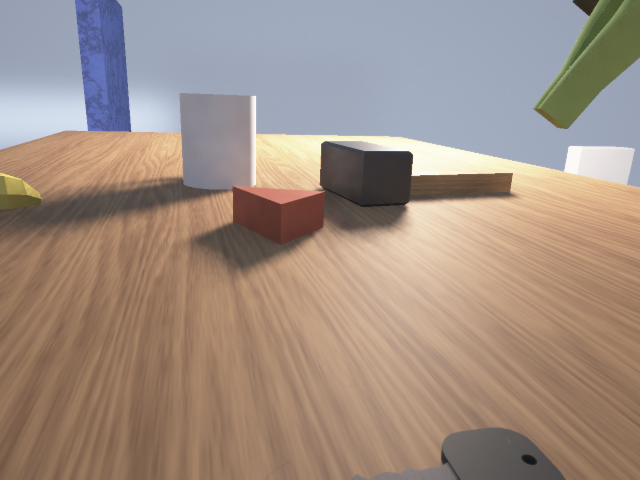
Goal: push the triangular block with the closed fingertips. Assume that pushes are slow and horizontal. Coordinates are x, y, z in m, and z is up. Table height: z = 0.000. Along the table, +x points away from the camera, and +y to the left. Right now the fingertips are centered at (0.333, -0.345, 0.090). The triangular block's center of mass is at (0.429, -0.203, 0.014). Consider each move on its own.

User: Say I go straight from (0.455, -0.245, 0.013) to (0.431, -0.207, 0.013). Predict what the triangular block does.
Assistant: It slides, and turns clockwise by about 20° (seen from above).

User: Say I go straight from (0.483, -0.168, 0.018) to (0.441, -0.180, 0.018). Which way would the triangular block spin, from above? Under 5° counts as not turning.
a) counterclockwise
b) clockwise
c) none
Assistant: a

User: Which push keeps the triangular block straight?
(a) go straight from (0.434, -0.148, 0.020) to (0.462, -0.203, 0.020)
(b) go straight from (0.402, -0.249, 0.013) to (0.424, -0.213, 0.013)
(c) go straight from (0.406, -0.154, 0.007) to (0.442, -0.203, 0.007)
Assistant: (b)

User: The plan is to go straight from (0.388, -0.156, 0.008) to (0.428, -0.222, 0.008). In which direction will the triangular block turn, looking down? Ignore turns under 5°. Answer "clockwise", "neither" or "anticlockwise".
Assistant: anticlockwise

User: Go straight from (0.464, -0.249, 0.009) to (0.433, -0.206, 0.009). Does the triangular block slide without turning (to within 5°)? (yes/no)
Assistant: no

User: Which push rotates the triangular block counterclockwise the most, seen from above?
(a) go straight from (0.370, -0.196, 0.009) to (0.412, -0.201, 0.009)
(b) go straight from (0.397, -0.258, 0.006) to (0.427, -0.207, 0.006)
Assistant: (a)

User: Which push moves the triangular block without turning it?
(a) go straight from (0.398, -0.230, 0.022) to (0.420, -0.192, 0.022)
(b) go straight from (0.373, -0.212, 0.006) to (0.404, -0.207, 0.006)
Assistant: (b)

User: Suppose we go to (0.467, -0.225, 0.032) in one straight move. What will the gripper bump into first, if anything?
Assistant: Nothing

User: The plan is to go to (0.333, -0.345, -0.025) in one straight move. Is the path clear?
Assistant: No.
